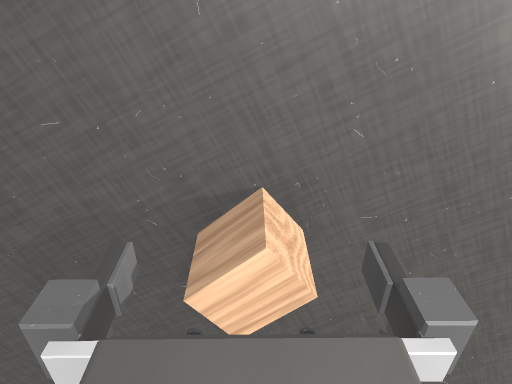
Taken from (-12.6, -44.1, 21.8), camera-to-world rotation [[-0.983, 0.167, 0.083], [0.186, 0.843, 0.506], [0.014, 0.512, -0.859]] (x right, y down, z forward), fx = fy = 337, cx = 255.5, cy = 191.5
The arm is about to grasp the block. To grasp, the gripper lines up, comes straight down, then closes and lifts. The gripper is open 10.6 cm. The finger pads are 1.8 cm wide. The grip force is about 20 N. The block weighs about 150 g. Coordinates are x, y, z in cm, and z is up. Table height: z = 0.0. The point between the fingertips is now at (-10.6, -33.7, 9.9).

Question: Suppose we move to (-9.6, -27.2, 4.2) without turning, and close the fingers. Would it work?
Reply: Yes.
